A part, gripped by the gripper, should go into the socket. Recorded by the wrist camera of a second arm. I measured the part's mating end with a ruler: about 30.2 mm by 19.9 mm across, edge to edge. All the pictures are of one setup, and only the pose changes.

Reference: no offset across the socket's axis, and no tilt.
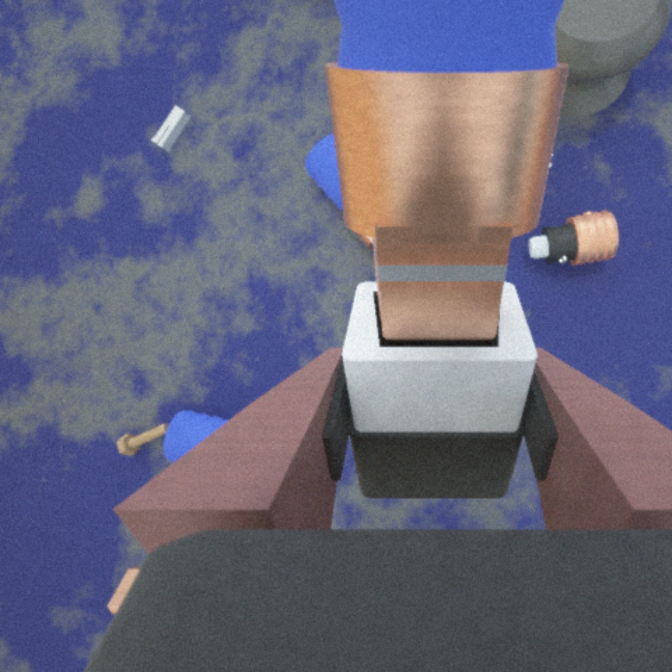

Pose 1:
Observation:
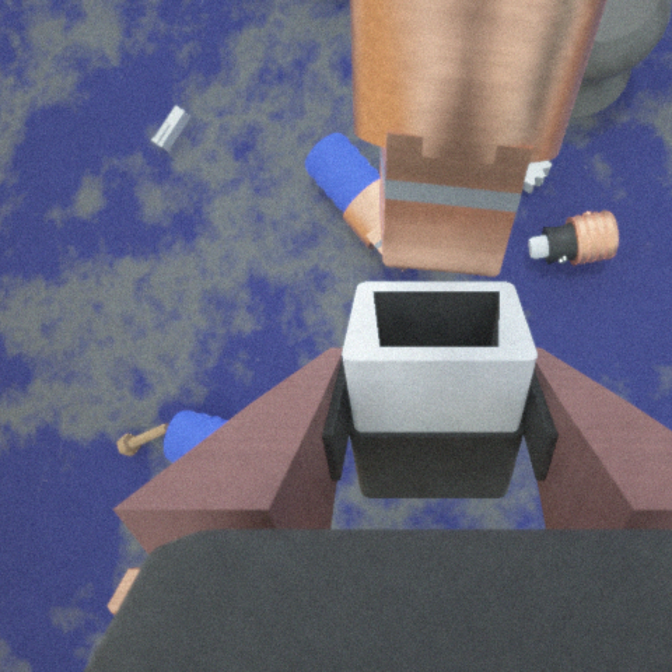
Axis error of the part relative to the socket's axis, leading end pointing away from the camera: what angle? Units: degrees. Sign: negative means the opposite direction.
4.3
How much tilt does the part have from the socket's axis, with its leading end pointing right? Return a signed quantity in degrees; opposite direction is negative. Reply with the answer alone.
-5.3
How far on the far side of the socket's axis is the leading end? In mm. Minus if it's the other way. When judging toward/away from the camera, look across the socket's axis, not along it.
7
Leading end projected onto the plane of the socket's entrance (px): (438, 300)

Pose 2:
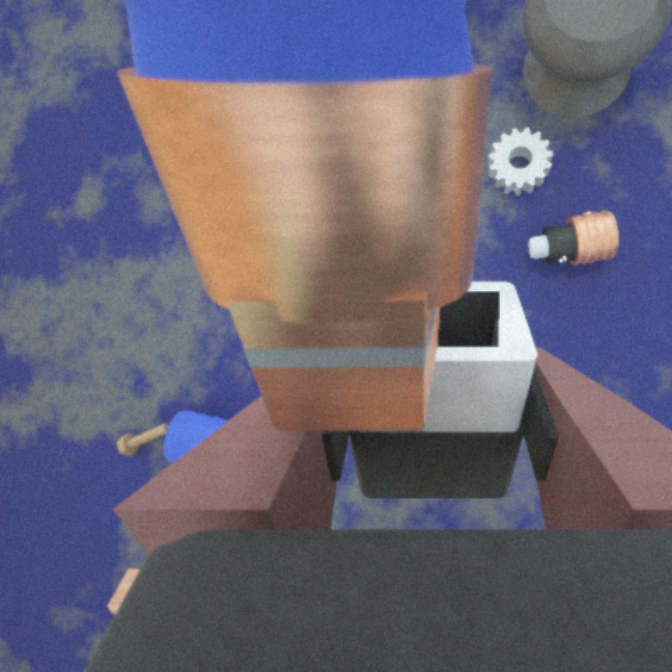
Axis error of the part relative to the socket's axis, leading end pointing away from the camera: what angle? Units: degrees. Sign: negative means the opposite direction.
0.0
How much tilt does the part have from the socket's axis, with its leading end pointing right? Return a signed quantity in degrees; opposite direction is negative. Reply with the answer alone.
0.0
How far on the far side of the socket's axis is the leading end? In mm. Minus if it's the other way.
-24
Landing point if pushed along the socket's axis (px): (358, 398)

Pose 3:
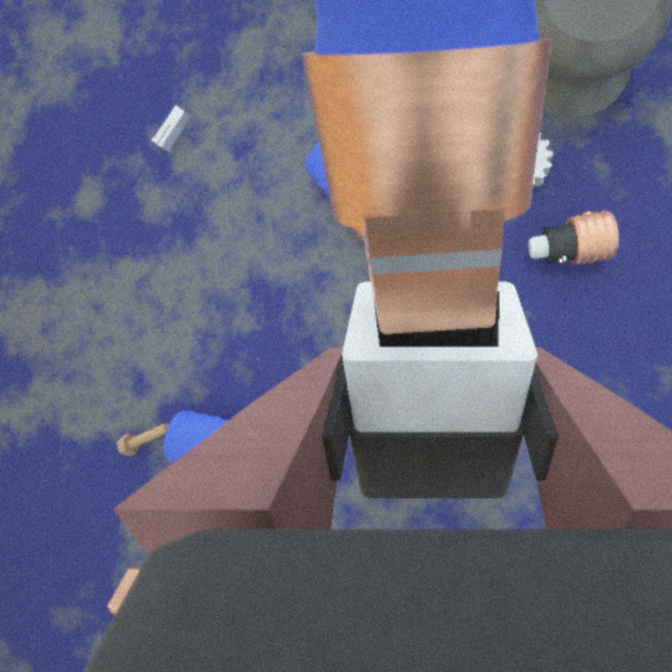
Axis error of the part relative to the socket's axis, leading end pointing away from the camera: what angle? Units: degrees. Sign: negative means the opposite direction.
0.1
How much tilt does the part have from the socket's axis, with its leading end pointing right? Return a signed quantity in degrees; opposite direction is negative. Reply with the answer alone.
2.7
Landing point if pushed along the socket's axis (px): (433, 316)

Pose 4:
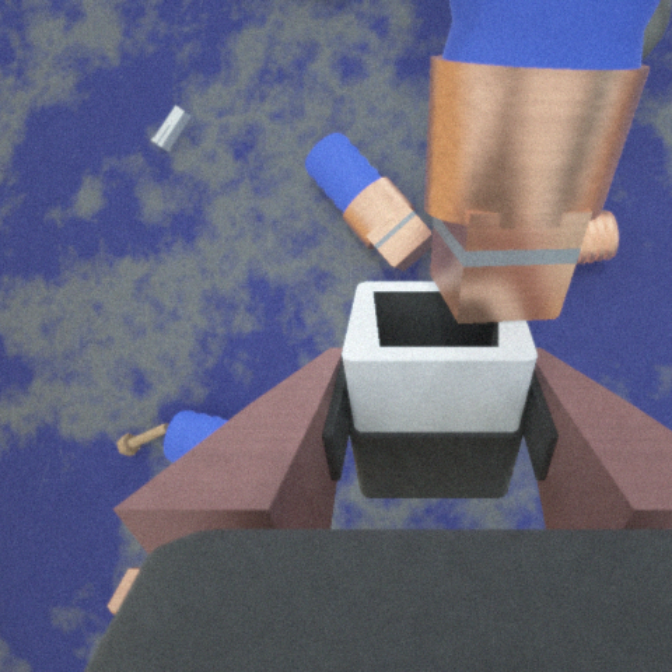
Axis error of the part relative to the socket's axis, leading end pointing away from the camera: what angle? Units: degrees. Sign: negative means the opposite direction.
-0.4
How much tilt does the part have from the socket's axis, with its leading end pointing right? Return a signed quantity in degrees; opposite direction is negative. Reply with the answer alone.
-2.1
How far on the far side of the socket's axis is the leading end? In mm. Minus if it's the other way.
9
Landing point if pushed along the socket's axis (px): (495, 300)

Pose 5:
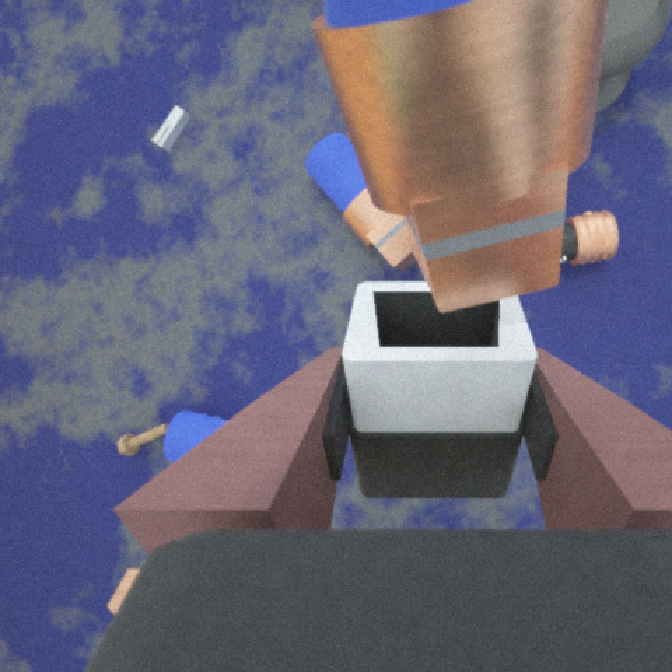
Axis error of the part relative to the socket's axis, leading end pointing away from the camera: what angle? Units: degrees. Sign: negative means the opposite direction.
13.3
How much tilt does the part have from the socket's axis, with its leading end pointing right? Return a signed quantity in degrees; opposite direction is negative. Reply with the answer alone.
10.4
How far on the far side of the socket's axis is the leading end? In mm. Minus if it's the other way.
2
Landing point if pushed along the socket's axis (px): (481, 315)

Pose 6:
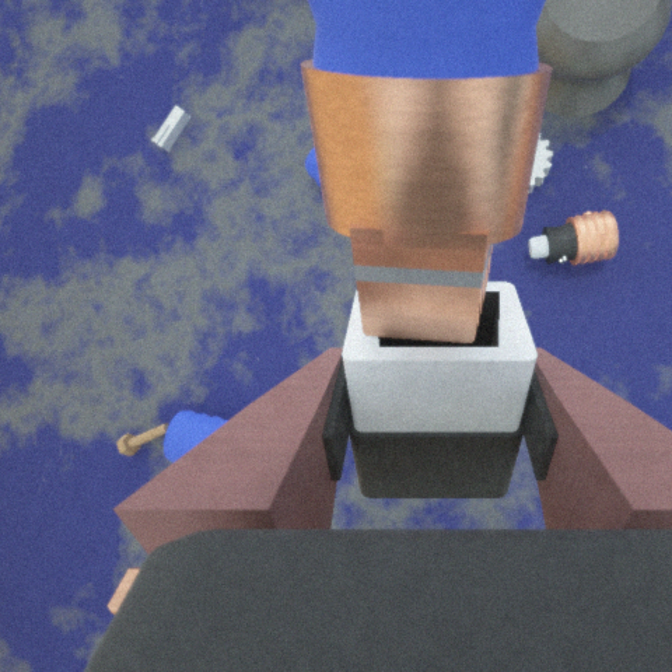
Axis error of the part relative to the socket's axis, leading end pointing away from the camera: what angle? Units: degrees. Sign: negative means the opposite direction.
3.0
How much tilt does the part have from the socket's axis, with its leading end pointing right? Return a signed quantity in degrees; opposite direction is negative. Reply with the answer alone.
-0.3
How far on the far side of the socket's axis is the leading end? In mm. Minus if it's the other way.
0
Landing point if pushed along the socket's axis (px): (422, 315)

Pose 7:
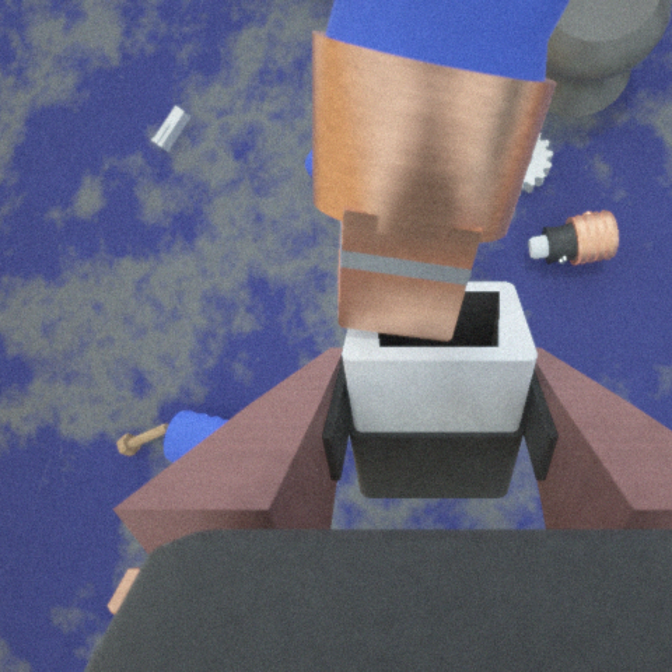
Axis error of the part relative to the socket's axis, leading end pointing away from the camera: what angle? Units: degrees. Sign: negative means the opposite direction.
0.4
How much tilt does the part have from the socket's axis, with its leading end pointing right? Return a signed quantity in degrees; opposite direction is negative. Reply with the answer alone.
-9.6
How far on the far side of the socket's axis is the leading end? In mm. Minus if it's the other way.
0
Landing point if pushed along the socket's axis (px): (397, 317)
